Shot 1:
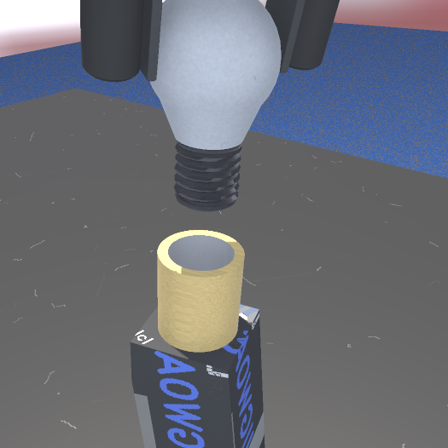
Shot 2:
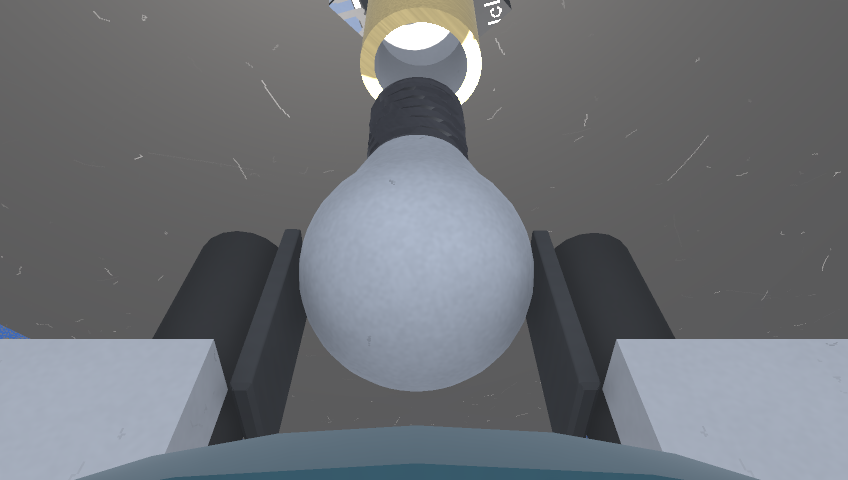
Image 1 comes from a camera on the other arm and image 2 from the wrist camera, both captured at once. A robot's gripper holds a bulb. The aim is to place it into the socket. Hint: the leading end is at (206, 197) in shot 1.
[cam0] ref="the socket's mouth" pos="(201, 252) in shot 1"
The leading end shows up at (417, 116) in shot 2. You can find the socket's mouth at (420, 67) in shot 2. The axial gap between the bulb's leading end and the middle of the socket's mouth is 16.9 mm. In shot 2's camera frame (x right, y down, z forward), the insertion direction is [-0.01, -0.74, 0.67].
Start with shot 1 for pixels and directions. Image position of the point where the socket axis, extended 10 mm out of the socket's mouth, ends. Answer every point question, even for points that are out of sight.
(202, 220)

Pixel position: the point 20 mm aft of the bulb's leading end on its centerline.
(209, 124)

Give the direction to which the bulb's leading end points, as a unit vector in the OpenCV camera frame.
[-0.07, 0.84, 0.54]

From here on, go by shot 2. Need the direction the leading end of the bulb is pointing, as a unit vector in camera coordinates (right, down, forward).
[-0.01, -0.74, 0.67]

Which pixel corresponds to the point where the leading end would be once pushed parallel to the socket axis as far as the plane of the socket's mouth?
(417, 67)

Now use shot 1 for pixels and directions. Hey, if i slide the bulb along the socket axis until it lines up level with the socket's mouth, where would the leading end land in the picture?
(203, 251)
